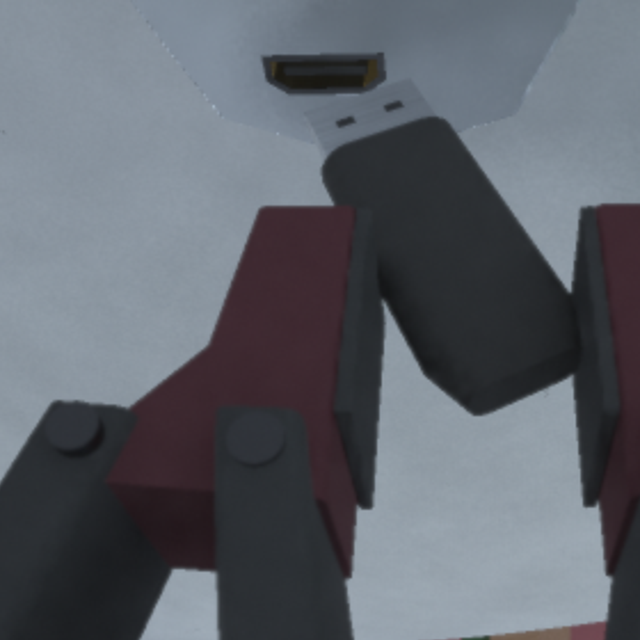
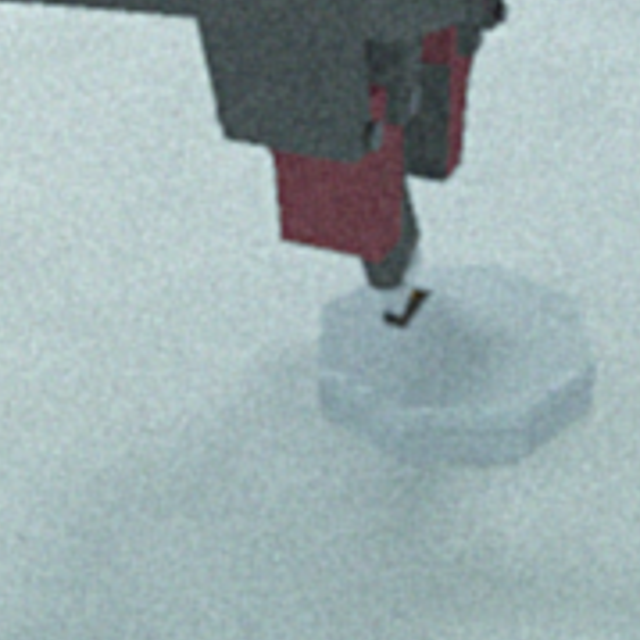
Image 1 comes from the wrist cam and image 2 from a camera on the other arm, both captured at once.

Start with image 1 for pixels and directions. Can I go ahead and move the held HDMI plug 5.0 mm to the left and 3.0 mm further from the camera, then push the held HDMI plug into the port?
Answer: Not yet. Tilt the held HDMI plug's tail end 25° to the left and 7° further from the camera, pivoting on its tip. Then make that move, and push it straight in.
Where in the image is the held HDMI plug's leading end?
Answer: [358, 107]
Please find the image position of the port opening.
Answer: [324, 74]
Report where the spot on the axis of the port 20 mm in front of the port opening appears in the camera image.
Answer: [305, 183]
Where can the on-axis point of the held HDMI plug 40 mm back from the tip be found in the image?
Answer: [509, 353]
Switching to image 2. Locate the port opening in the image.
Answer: [404, 306]
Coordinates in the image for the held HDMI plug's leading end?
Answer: [402, 284]
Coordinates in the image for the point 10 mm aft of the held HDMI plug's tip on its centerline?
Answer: [393, 255]
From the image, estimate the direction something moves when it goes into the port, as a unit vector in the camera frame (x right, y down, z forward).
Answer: [0.00, 0.84, 0.54]
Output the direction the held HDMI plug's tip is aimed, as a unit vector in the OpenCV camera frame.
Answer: [0.14, 0.54, 0.83]
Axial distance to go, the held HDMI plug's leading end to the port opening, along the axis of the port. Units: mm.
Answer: 8.6 mm
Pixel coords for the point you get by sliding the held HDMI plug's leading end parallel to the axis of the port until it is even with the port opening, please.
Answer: [403, 321]
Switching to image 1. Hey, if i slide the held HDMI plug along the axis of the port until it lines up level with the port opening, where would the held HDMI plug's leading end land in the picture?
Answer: [364, 63]
